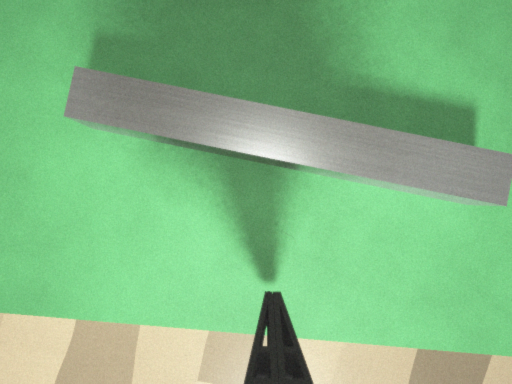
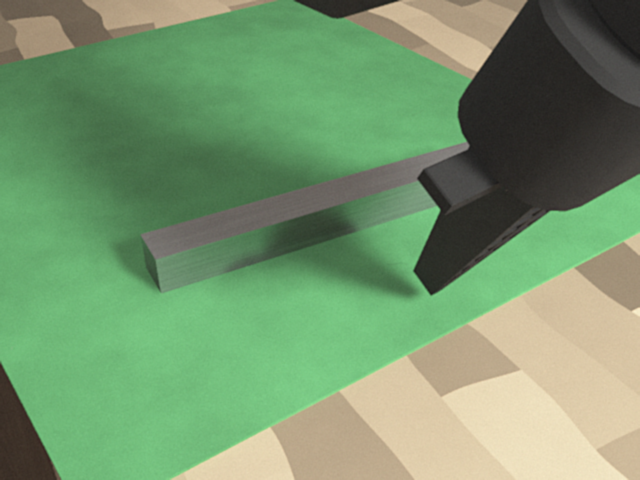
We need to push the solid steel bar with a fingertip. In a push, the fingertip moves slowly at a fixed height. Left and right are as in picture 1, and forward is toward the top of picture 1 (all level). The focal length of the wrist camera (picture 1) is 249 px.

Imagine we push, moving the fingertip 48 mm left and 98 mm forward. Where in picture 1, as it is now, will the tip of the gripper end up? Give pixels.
[167, 86]

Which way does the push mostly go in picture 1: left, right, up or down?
up

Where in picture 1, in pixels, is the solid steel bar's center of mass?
[285, 140]

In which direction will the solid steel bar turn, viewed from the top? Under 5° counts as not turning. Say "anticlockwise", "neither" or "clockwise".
clockwise

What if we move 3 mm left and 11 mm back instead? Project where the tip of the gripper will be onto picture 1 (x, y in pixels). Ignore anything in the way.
[265, 326]
